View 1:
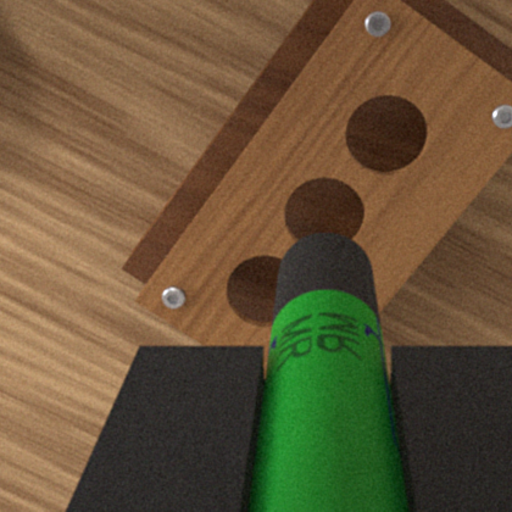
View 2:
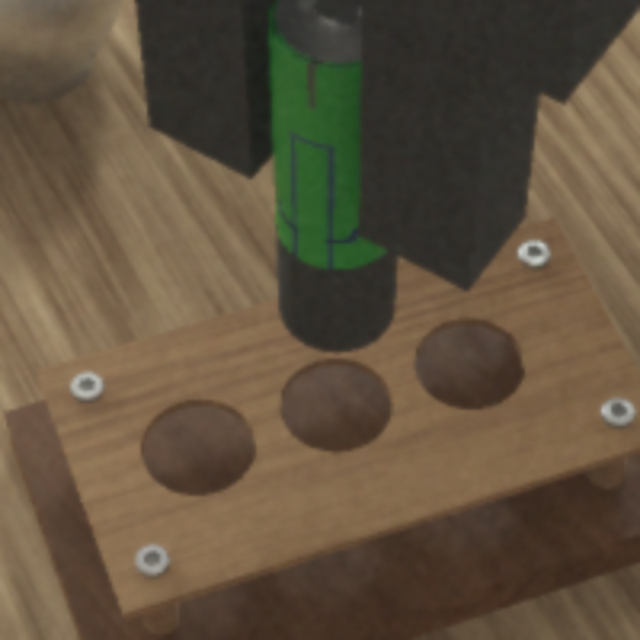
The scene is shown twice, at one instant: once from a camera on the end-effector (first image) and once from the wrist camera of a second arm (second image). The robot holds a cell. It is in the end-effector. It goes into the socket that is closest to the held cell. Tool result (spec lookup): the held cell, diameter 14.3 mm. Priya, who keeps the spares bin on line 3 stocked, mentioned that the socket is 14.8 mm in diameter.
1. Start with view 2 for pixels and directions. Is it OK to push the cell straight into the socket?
Yes. It's lined up and straight, so push it straight in.
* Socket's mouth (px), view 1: (324, 215)
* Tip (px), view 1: (325, 275)
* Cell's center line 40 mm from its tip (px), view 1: (328, 489)
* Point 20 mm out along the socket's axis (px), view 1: (324, 269)
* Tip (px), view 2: (337, 306)
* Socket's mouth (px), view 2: (336, 404)
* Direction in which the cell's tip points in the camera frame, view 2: [-0.03, 0.53, 0.85]
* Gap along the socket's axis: 21.6 mm
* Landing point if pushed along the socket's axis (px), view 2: (337, 405)
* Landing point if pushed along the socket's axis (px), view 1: (325, 216)
